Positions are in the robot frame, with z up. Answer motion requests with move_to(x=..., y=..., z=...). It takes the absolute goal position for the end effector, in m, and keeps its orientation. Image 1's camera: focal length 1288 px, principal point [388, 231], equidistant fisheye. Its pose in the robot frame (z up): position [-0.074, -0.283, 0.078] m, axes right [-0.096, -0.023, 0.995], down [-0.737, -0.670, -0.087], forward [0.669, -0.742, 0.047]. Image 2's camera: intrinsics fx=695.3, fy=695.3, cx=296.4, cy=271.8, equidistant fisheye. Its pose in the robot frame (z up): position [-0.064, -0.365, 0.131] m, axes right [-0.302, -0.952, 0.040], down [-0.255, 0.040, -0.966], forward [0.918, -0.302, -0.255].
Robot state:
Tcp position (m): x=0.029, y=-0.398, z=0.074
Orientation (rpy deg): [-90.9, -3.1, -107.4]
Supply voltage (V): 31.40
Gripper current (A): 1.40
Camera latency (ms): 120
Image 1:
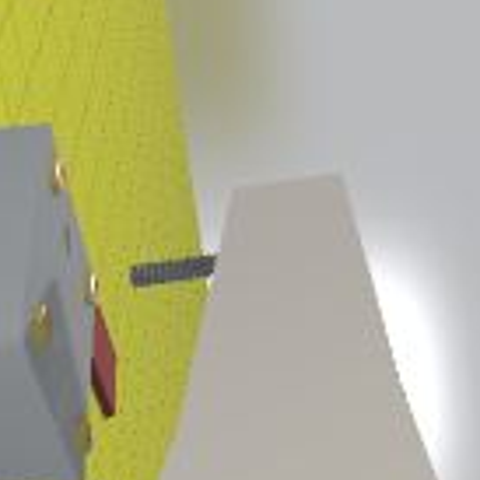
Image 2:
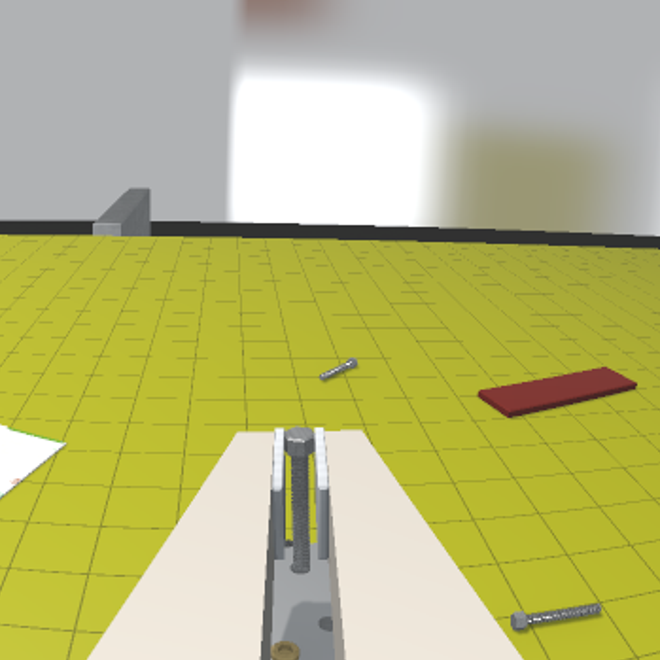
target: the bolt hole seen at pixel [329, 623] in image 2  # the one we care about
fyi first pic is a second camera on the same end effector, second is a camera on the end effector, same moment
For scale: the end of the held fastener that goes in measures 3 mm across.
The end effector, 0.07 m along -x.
move_to(x=-0.041, y=-0.398, z=0.074)
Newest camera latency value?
120 ms
